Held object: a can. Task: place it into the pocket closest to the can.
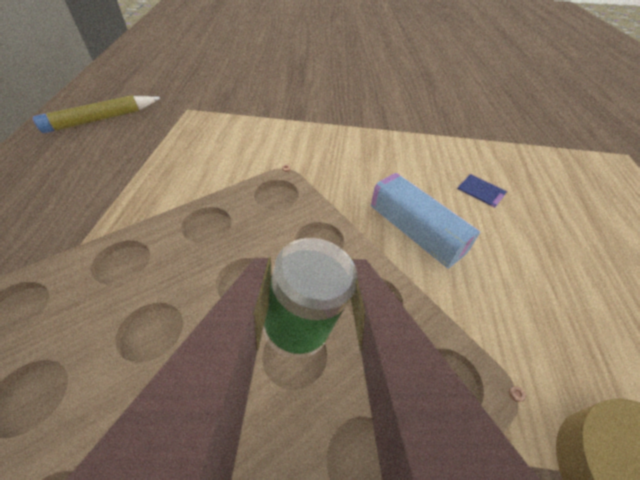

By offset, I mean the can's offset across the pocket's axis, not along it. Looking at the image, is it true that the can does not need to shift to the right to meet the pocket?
Yes

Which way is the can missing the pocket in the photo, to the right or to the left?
It's missing it to the right.

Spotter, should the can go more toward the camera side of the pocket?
No

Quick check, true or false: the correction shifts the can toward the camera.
False

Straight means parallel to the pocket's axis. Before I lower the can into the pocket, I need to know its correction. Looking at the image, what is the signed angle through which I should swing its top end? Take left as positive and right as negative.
11°
